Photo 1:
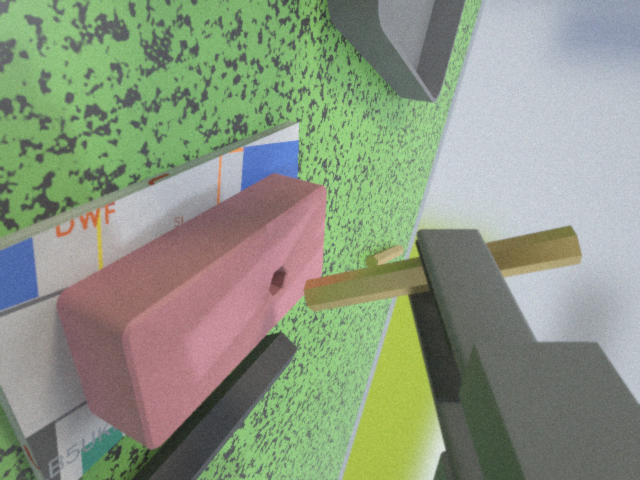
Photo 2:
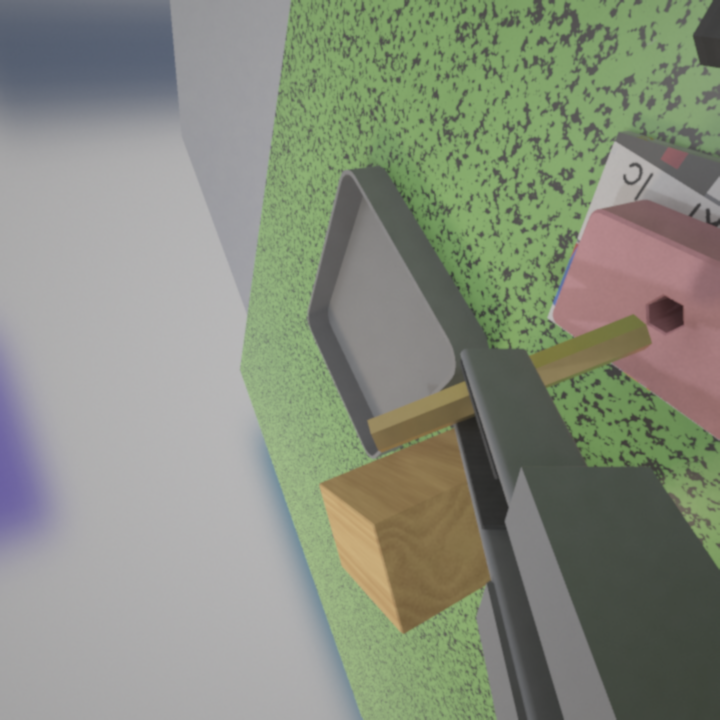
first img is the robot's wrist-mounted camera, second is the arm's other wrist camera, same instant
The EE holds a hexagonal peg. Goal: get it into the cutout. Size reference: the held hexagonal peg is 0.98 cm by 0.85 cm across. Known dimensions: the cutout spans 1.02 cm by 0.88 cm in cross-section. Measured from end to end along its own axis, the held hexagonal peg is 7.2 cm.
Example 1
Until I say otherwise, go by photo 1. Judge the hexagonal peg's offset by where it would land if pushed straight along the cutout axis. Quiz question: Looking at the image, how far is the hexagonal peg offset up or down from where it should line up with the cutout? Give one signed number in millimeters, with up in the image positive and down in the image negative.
-0.8 mm
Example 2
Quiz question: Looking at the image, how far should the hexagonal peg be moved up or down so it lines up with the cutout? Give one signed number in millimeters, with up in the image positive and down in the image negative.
+0.8 mm
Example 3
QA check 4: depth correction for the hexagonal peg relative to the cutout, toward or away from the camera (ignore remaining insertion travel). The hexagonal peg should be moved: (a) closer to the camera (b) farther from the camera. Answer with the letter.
b
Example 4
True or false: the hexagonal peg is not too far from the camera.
True
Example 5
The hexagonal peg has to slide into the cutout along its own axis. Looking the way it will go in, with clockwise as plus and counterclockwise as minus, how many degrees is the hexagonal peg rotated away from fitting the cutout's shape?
-6°
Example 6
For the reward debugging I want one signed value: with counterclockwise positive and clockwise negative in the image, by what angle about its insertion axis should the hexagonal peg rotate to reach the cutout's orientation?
-6°
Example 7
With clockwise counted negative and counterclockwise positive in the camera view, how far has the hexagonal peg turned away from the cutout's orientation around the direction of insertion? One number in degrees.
+6°
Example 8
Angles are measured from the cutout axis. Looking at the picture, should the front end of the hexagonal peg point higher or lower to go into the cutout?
higher
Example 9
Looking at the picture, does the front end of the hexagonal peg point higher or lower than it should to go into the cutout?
lower
